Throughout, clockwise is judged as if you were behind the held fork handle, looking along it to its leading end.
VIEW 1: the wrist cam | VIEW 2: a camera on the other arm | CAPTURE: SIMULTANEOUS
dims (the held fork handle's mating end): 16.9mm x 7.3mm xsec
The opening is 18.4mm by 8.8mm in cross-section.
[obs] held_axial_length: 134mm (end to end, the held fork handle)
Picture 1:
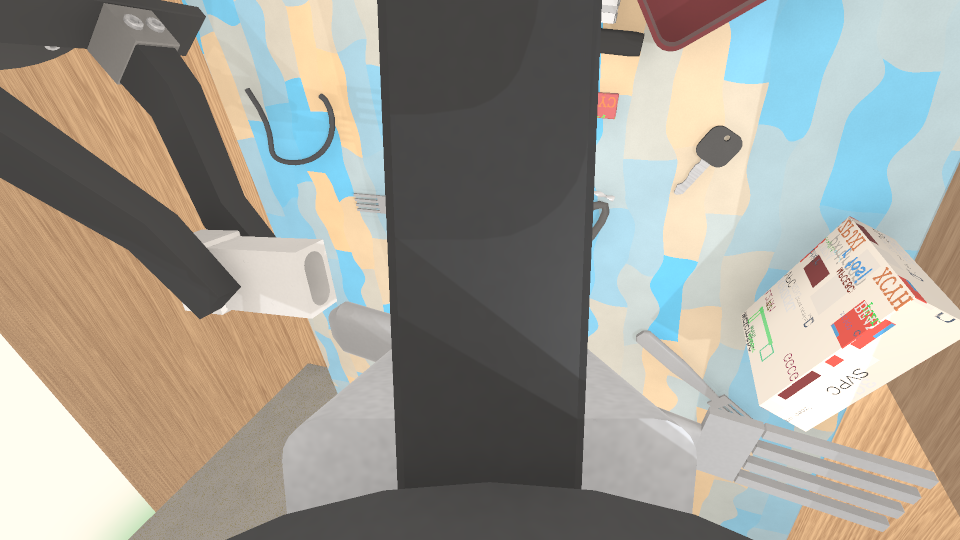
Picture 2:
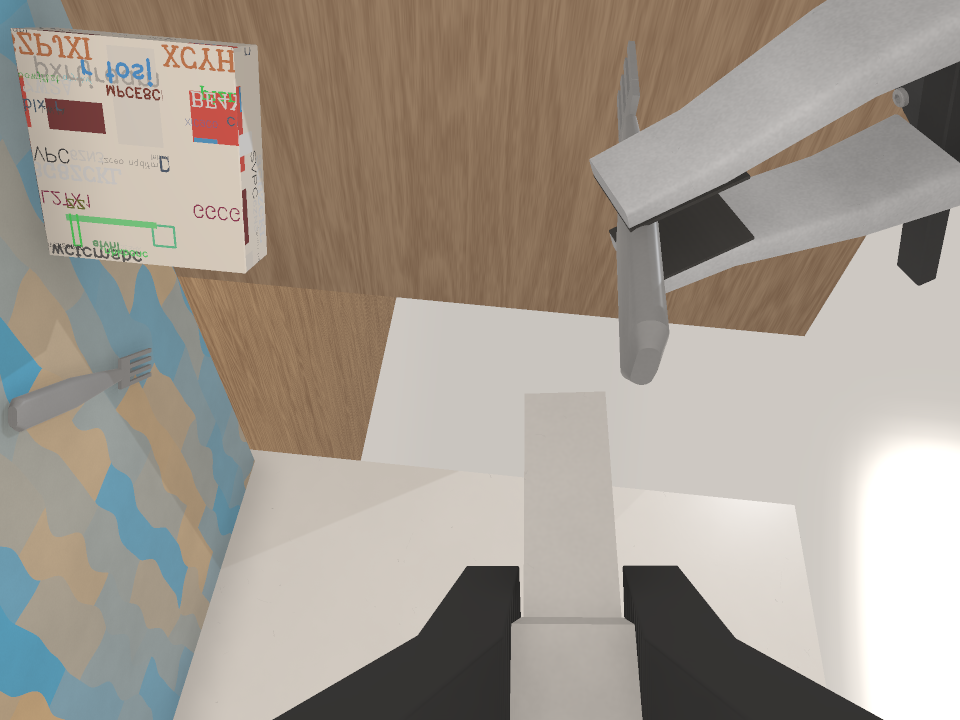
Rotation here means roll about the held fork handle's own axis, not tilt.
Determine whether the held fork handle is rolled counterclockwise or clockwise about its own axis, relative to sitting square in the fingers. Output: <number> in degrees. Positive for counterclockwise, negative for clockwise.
22
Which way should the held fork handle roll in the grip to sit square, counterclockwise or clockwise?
clockwise
